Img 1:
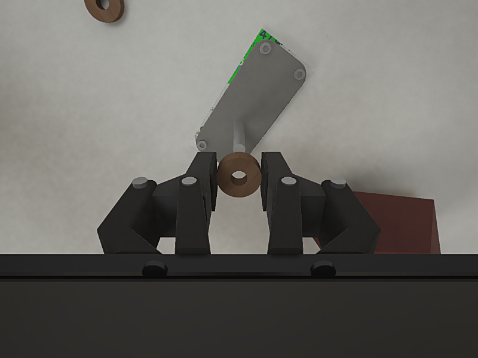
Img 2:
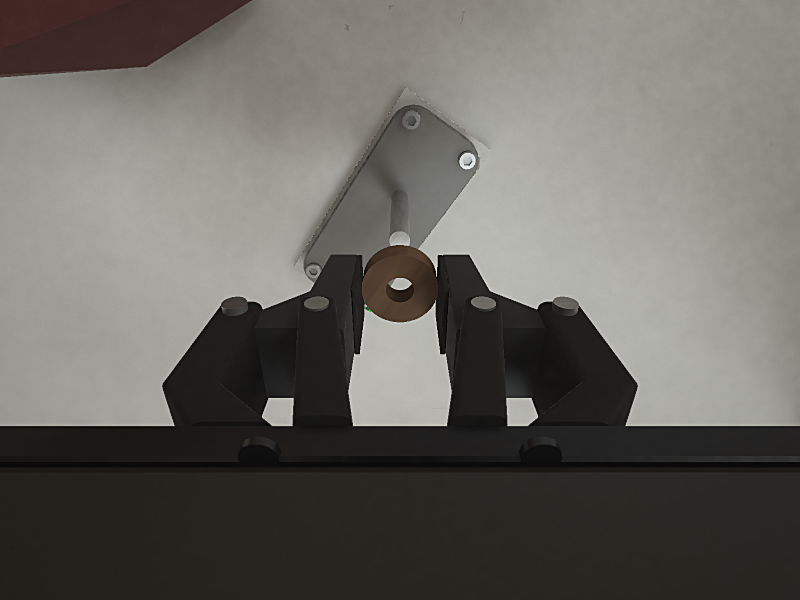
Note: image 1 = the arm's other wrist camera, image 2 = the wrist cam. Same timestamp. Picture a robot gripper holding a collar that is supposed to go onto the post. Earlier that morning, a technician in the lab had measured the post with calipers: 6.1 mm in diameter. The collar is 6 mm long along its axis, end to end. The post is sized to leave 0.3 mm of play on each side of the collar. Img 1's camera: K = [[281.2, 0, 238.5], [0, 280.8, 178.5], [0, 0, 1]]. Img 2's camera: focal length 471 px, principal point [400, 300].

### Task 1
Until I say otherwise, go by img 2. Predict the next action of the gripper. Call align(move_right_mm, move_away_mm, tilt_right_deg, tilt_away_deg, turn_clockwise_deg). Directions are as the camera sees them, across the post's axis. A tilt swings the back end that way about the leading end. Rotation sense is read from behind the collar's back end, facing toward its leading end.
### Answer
align(-0.1, -0.2, 0, 0, 0)
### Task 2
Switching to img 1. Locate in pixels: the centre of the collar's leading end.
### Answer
[239, 171]
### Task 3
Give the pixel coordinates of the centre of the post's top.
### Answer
[239, 149]
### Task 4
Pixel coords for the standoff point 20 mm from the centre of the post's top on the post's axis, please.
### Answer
[239, 168]
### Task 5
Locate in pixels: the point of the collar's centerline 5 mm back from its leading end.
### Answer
[239, 177]
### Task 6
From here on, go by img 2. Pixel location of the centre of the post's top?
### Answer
[399, 241]
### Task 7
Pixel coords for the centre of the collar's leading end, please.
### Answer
[399, 278]
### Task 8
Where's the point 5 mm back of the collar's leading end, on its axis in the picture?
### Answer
[399, 287]
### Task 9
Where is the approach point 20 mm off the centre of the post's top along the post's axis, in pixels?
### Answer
[399, 271]
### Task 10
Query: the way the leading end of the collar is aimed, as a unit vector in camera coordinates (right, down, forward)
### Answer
[0.00, -0.51, 0.86]
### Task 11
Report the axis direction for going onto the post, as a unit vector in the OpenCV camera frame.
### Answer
[0.00, -0.50, 0.87]
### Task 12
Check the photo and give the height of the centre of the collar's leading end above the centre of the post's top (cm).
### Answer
2.32 cm
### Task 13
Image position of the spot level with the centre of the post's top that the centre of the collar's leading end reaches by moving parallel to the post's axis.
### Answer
[399, 241]
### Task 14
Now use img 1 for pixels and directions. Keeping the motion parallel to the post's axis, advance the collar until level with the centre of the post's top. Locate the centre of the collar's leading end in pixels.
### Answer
[239, 149]
